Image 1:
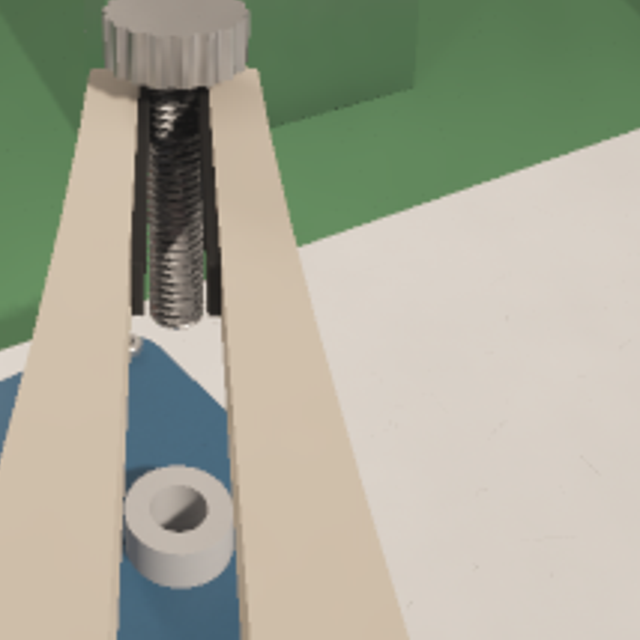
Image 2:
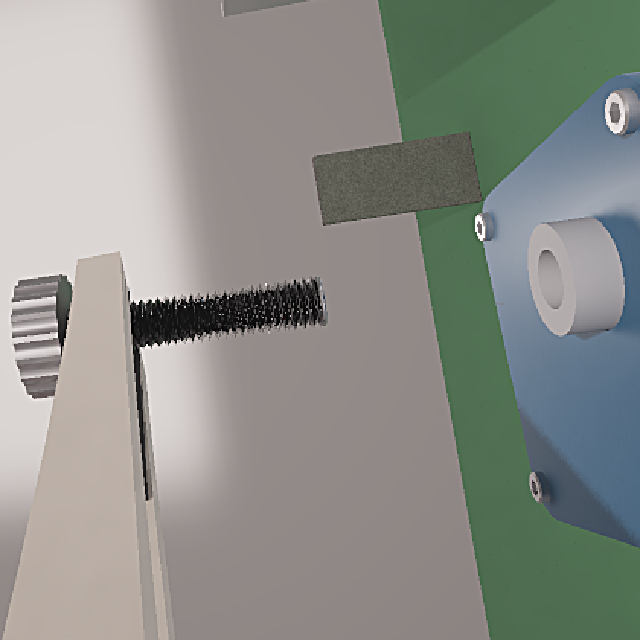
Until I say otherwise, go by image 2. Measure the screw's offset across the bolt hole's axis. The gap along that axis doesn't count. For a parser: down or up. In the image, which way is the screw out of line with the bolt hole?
up
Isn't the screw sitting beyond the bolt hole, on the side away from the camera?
Yes
